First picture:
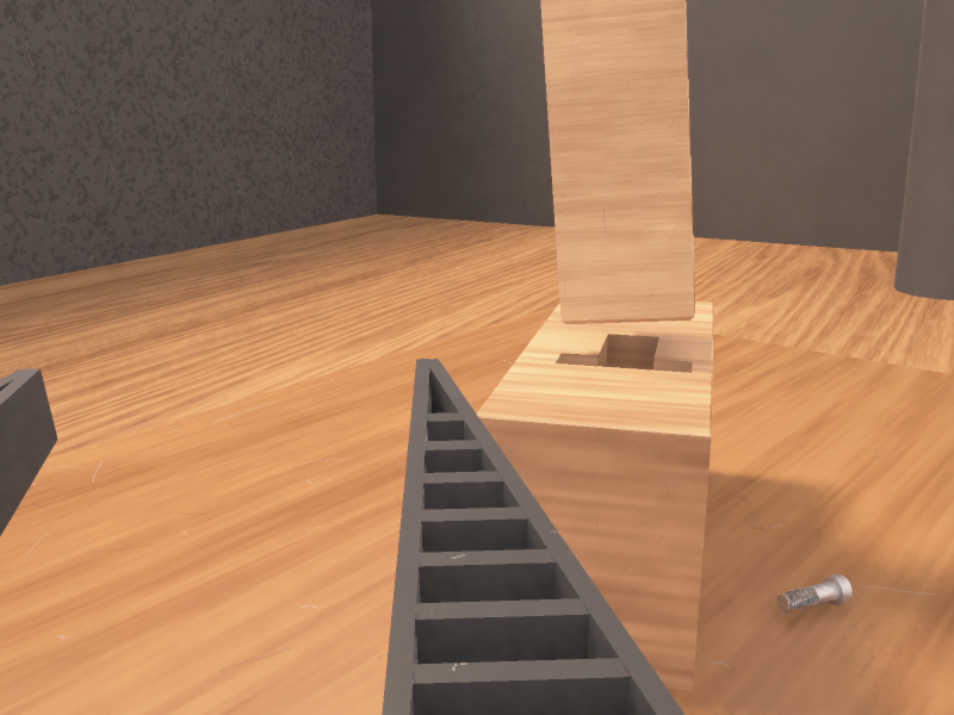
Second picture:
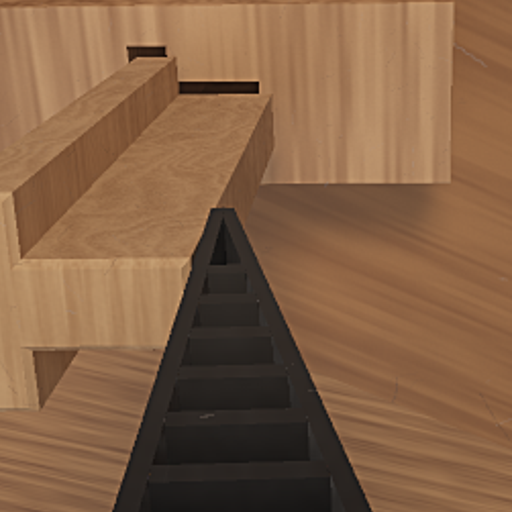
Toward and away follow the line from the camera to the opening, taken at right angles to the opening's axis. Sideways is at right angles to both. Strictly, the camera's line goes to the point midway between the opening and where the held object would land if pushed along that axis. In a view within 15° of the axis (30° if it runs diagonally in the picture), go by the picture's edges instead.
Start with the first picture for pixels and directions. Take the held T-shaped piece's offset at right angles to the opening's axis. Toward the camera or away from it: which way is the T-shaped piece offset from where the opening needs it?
Away

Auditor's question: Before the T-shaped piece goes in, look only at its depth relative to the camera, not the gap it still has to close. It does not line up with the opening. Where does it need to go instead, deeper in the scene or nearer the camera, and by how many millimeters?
Nearer the camera, 5.1 mm

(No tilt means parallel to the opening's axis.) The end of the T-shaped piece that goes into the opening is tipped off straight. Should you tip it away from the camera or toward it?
away

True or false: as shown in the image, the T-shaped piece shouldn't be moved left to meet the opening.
False

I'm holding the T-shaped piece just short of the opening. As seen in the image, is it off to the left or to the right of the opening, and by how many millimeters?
To the right, 0.7 mm

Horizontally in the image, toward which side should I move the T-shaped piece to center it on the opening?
The left.

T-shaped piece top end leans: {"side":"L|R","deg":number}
{"side":"L","deg":5}

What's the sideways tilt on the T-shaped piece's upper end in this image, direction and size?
Left, 5°
